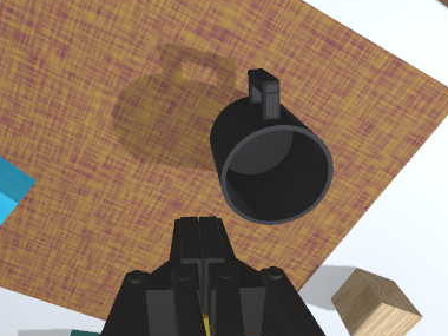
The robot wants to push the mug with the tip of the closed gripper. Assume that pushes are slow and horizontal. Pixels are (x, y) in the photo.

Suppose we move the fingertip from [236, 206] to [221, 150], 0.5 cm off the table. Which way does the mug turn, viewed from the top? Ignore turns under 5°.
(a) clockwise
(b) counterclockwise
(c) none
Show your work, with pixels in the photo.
In the photo, it goes mostly up.
The center of mass is at [260, 146]. Projected to the push's height, it's at [253, 134].
The push's line passes left of the center of mass.
Pushing up, left of the center of mass, turns it clockwise.
Answer: a
